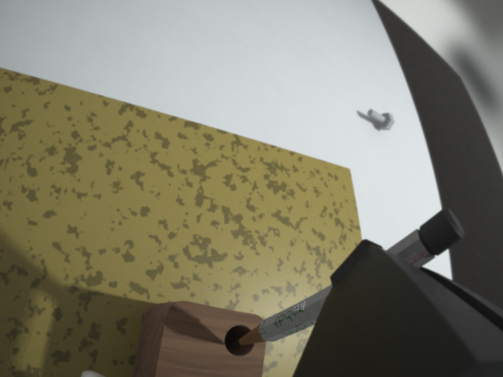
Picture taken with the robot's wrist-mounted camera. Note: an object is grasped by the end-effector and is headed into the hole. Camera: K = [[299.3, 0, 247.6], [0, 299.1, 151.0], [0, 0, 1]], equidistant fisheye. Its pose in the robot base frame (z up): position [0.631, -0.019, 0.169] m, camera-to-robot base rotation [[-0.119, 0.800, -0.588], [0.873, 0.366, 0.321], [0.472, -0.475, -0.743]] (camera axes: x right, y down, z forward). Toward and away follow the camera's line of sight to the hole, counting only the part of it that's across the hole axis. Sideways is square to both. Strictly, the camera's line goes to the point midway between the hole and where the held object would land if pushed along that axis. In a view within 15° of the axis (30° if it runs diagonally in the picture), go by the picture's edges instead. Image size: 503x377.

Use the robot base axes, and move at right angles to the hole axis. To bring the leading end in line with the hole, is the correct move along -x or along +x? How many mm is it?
-x, 1.9 mm
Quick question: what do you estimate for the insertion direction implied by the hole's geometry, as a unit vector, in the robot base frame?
[0.00, 0.00, -1.00]
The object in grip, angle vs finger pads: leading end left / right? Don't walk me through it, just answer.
left
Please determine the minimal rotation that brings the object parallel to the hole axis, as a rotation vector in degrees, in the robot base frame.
[7, 18, 0]
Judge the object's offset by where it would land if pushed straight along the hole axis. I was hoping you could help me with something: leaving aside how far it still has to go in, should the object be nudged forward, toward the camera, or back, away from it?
back
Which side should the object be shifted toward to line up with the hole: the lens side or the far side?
the far side
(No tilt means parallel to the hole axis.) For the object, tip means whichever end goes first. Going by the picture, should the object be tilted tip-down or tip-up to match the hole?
tip-up
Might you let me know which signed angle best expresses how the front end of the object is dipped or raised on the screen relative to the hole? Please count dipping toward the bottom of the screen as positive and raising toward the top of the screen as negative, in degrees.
+18°
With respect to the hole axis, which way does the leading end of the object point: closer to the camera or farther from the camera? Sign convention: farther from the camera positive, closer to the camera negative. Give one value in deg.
-7
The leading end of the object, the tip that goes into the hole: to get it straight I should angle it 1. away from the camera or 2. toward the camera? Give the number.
1
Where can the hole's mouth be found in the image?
(239, 340)
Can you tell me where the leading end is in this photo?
(233, 344)
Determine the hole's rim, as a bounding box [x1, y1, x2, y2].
[224, 325, 254, 355]
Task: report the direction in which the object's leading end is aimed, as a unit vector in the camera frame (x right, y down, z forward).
[-0.59, 0.65, 0.48]
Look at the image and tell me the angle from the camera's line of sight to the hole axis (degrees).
27 degrees
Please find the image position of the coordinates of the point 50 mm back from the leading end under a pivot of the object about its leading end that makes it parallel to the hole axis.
(317, 353)
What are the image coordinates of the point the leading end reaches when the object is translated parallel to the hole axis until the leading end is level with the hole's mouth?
(230, 343)
